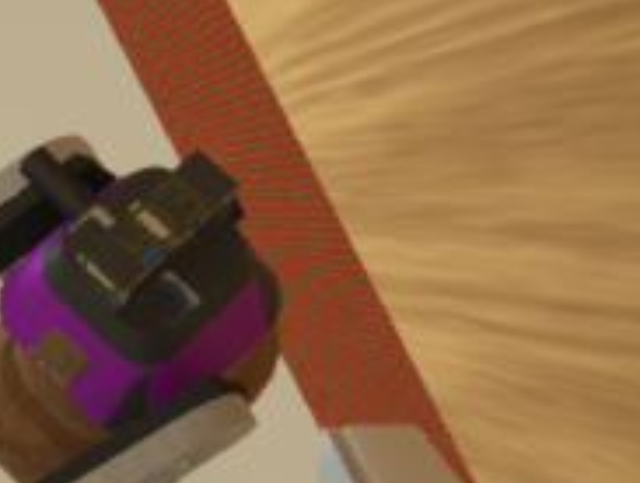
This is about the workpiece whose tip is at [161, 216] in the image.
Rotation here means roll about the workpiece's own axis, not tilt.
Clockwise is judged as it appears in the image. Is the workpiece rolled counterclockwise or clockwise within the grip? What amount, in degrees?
Counterclockwise, 17°
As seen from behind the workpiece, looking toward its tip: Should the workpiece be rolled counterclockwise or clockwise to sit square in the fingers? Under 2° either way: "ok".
Counterclockwise
